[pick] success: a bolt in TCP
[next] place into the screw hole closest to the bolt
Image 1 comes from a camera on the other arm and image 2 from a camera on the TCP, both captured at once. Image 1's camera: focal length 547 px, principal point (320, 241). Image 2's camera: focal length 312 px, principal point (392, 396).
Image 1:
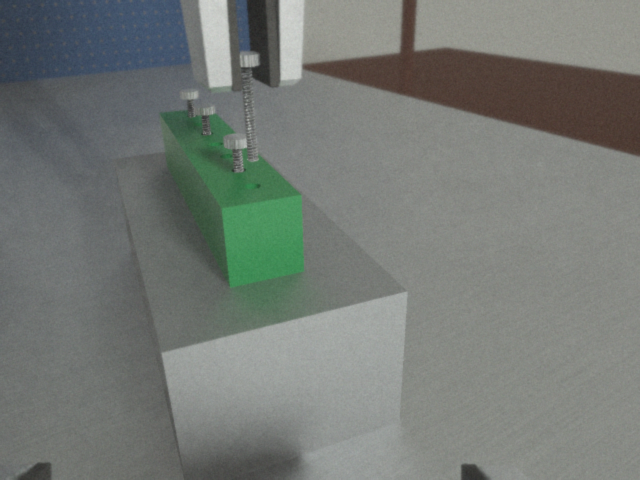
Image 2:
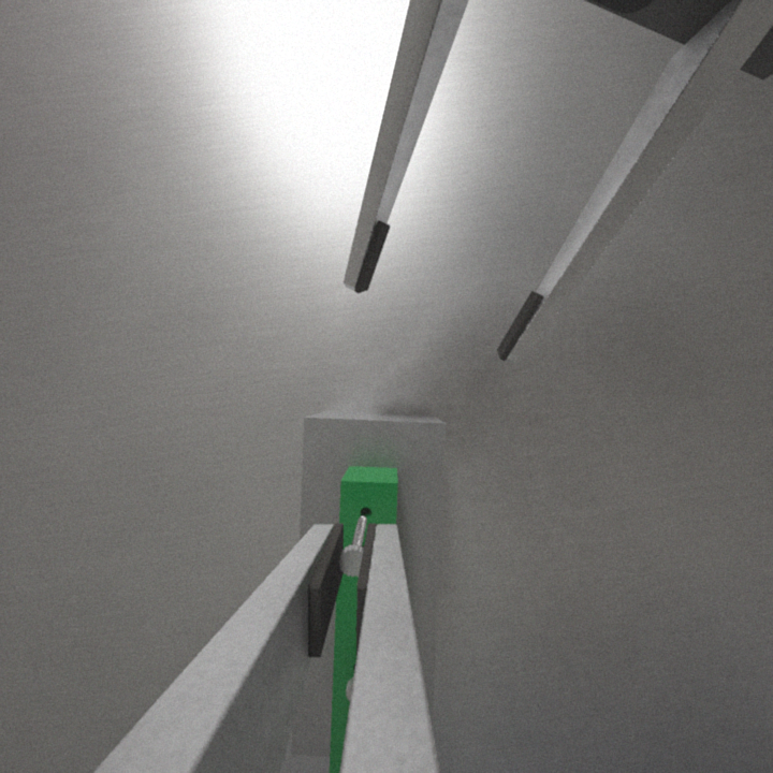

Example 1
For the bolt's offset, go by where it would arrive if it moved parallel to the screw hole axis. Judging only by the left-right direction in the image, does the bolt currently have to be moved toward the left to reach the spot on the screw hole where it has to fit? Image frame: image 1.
Yes
